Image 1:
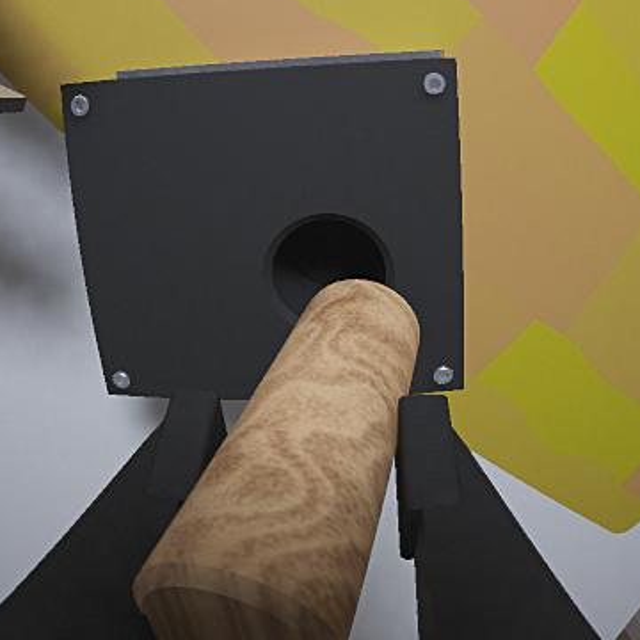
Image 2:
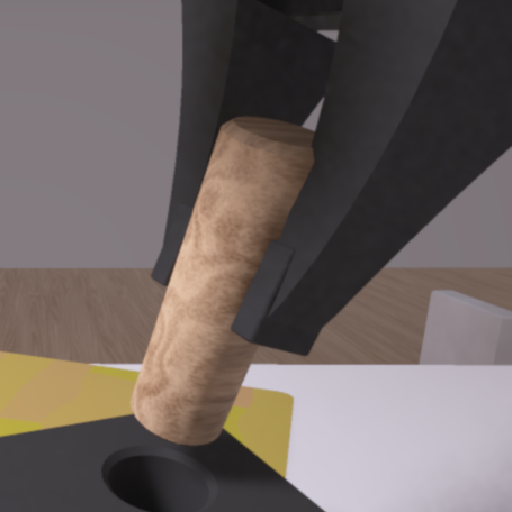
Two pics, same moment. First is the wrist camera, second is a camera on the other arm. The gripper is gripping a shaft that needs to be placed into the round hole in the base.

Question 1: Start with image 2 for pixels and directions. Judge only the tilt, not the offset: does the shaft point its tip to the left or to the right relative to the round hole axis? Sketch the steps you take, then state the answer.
Tip at x=173, y=418
50 mm back along its center line: x=233, y=262
If it were straight, that would be at x=200, y=247
The difference has a component of 34.3 px to the right
At about 4.22 px/mm, that's 34.3 / 4.22 = 8.1 mm
Its back end leans asin(8.1 / 50) = 9° that way, so its tip points to the left
Final answer: Left
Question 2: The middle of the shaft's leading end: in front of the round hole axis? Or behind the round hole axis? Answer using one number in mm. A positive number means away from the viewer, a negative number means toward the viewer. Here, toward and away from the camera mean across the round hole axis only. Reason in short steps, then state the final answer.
Image 2: tip at x=173, y=418, round hole at x=158, y=477
Image 1: tip at x=362, y=328, round hole at x=328, y=276
Let g be the gap along the axis, d the offset away from image 2's camera, and s the offset to the right in image 2
s ≈ 1.5 mm
In image 2 it looks 17.1 mm out along the axis: 0.82 g + 0.57 d = 17.1
In image 1 it looks 8.8 mm across the axis (right is positive): 0.89 d - 0.46 s = 8.8
Solving: g = 13.4 mm, d = 10.7 mm
Final answer: +10.7
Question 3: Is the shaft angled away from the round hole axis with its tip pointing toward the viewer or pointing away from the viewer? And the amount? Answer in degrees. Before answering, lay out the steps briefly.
If it were straight, the shaft would be seen about 60° from end-on
It's seen about 54° from end-on
Its back end leans 60 - 54 = 6° toward the viewer, so its tip points away from the viewer
Final answer: 6° away
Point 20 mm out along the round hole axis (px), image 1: x=324, y=310
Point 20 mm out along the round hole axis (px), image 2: x=168, y=415
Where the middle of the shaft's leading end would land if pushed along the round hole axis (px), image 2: x=167, y=457
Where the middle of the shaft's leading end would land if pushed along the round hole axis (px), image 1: x=361, y=304
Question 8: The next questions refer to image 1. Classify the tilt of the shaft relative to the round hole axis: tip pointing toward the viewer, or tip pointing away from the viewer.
Toward
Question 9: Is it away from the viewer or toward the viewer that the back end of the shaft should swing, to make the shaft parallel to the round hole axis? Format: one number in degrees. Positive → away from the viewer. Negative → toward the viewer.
-4
